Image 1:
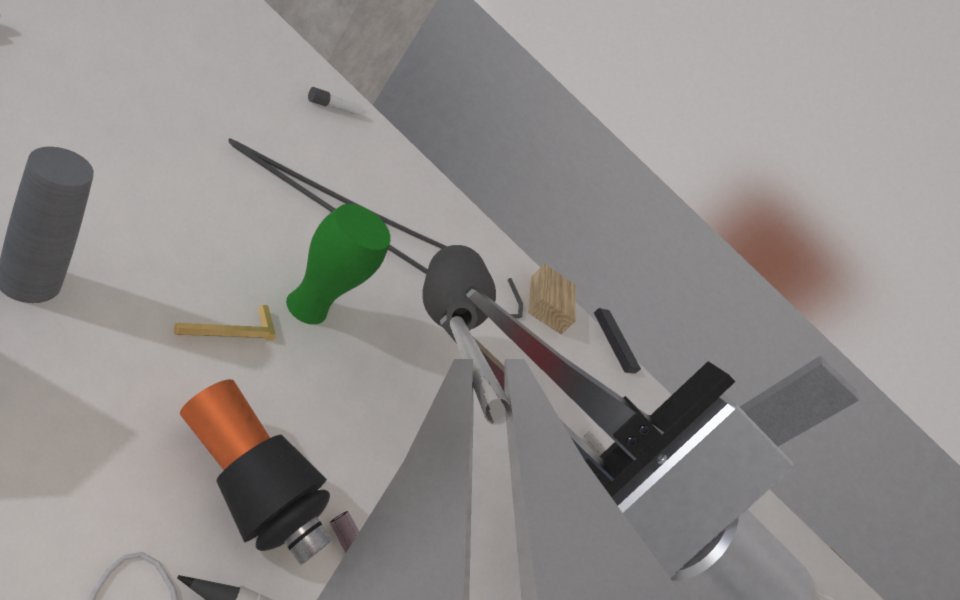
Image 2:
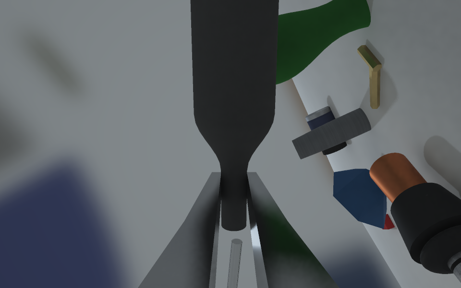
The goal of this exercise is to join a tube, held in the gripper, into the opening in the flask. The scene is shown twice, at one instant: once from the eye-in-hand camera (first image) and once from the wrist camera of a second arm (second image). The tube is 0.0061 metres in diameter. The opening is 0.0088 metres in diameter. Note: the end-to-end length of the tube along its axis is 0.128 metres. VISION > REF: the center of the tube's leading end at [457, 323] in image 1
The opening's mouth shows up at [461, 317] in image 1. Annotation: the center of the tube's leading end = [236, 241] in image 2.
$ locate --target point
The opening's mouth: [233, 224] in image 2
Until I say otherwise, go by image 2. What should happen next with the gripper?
Swing the tube's back end 4.9 degrees right, pivoting on its tip. Move the tube 2 mm left and 1 mm towards the camera. Then guide it straight in.
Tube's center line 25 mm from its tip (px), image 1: [461, 333]
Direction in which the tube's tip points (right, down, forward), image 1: [-0.10, -0.11, 0.99]
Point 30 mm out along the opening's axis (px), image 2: [233, 272]
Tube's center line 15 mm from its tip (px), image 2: [234, 265]
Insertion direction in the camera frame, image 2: [0.00, -0.97, -0.24]
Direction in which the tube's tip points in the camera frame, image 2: [0.09, -0.97, -0.25]
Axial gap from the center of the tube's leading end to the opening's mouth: 11 mm
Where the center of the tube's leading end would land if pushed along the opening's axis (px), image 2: [237, 223]
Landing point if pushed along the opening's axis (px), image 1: [456, 318]
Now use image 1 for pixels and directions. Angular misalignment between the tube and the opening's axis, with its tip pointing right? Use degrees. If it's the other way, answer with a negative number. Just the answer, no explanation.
-3.1
